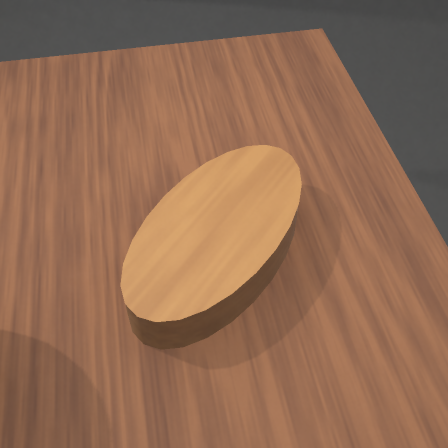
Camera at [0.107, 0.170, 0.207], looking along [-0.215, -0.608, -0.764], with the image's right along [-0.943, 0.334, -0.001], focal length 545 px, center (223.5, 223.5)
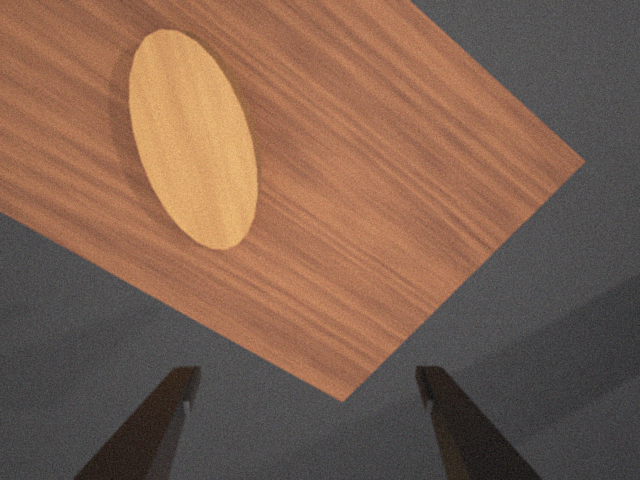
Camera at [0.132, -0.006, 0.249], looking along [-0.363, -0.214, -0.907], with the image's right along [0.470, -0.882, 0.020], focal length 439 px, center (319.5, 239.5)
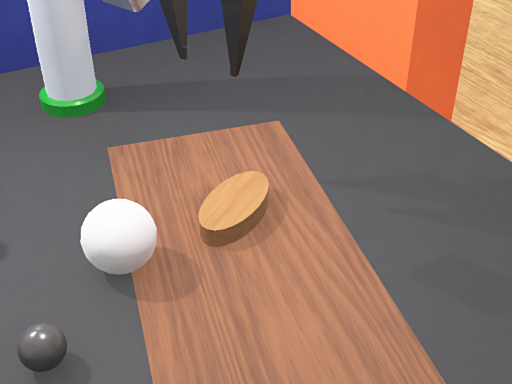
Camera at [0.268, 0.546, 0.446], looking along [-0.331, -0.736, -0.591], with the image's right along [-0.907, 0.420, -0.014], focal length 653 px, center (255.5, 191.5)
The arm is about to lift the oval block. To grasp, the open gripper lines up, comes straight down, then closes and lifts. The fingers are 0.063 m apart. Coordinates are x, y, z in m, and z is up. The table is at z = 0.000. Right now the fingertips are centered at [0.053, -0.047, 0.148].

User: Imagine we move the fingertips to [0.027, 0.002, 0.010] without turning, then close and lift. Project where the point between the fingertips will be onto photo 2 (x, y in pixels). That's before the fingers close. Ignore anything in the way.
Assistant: [214, 206]

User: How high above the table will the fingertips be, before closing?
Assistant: 0.010 m

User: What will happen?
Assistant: It's held firmly, and lifts cleanly.

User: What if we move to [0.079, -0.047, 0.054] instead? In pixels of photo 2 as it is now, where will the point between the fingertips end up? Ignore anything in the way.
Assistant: [335, 192]
